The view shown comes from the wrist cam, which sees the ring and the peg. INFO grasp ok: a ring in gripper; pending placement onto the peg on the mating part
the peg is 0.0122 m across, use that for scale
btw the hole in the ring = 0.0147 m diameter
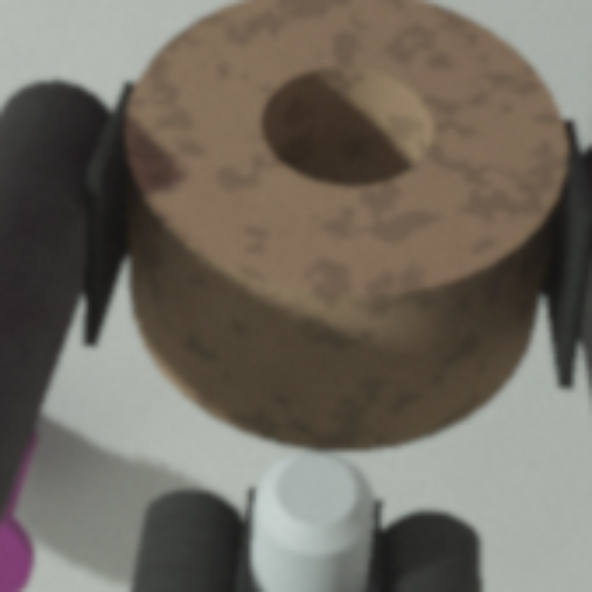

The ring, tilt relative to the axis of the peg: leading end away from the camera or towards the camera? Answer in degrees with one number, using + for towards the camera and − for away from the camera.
-0.2
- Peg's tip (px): [315, 489]
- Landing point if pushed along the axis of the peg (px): [318, 471]
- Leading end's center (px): [334, 281]
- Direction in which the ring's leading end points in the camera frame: [-0.05, 0.81, 0.58]
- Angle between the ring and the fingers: 70.6 degrees
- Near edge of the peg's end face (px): [312, 525]
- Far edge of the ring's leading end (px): [345, 139]
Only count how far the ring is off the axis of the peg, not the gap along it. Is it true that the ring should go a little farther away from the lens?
No
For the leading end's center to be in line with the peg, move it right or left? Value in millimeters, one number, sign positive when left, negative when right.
0.1
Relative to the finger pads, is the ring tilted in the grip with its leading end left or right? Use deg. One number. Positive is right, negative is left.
0.0
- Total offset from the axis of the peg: 2.1 mm
